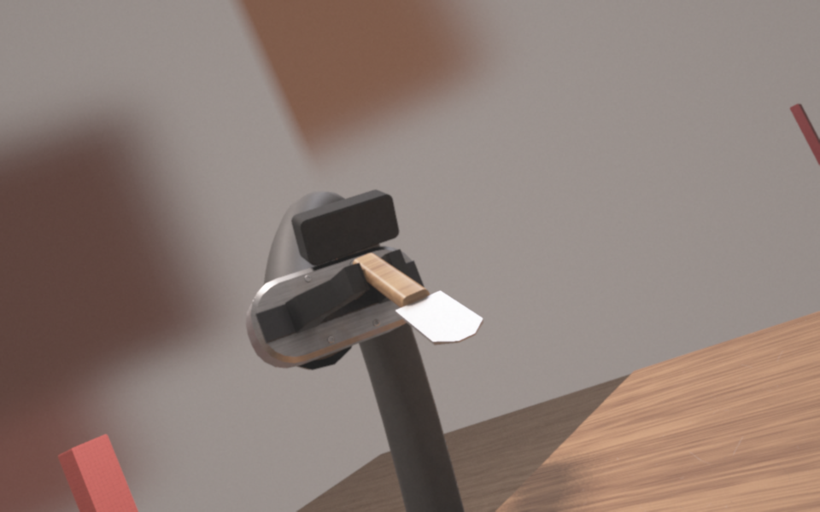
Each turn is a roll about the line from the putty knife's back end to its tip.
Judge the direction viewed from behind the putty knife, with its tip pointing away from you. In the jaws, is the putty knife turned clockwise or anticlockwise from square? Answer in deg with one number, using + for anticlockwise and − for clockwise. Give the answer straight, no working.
-6
